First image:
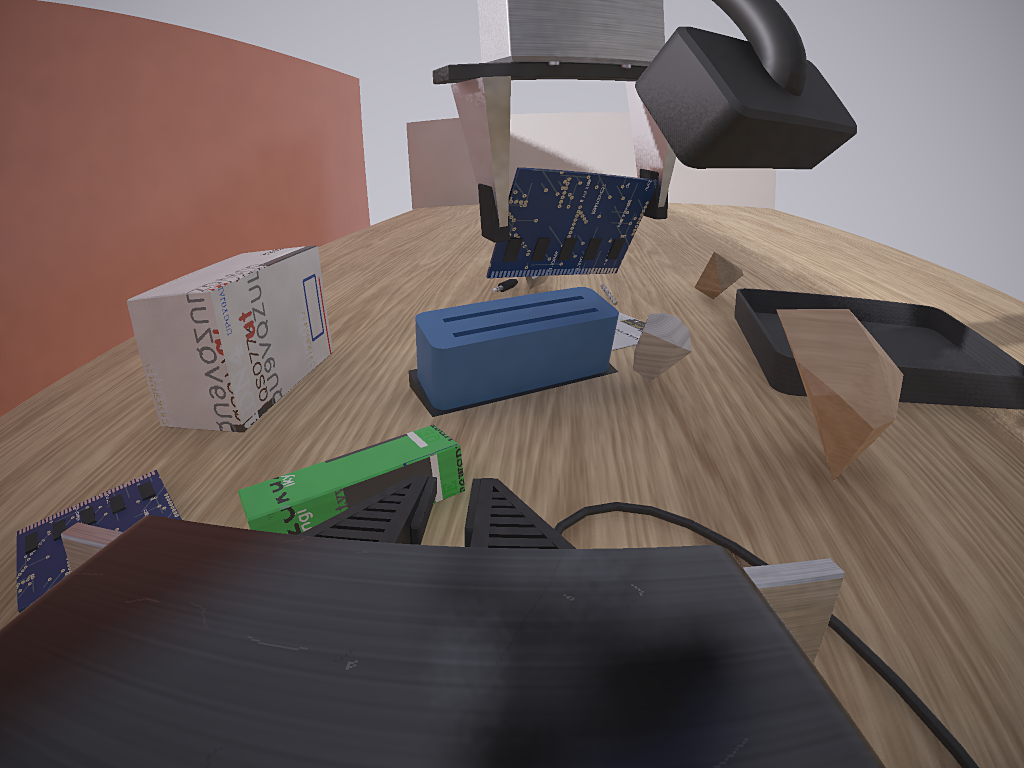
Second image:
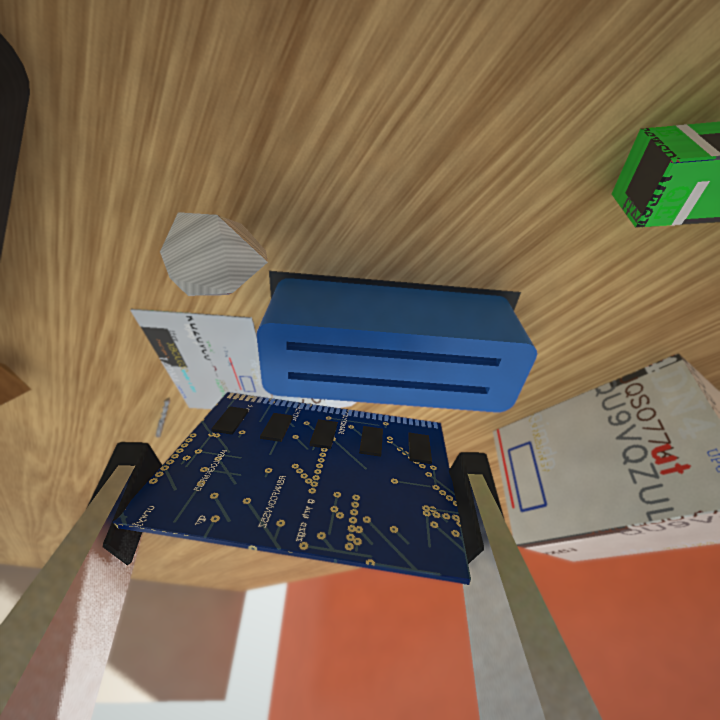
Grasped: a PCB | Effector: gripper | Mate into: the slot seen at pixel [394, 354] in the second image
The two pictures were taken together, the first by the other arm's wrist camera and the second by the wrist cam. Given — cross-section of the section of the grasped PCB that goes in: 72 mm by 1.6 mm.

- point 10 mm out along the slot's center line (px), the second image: (395, 372)
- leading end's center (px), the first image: (555, 274)
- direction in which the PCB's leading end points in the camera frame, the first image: [-0.25, 0.65, 0.72]
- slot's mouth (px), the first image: (529, 321)
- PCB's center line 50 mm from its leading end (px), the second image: (294, 531)
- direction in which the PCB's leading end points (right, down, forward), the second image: [0.09, -0.40, 0.91]
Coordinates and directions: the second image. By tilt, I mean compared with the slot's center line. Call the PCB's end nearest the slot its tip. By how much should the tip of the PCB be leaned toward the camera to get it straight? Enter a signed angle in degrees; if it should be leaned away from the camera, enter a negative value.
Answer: 14°
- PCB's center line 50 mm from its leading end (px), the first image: (590, 184)
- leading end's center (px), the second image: (332, 408)
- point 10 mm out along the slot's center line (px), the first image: (531, 301)
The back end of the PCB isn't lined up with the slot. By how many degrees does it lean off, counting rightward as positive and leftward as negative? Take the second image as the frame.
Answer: -4°
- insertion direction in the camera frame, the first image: [-0.07, 0.80, 0.60]
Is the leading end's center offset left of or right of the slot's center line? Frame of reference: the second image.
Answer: left
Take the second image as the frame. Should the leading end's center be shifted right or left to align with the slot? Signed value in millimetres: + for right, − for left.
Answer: 20.3
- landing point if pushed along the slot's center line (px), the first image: (552, 301)
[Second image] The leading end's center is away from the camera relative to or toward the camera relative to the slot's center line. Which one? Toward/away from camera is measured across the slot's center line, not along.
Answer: away
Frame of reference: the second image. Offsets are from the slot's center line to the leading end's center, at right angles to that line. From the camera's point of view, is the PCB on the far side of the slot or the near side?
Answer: The far side
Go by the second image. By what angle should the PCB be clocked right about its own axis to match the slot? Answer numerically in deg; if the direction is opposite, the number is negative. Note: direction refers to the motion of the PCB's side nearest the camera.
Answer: -1
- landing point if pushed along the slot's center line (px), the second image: (336, 379)
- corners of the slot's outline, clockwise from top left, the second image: (286, 341), (501, 358), (498, 366), (286, 349)
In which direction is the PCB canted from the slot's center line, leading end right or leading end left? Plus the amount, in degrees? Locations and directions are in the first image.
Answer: left, 12°
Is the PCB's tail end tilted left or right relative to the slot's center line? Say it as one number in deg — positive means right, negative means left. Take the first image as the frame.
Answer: 12
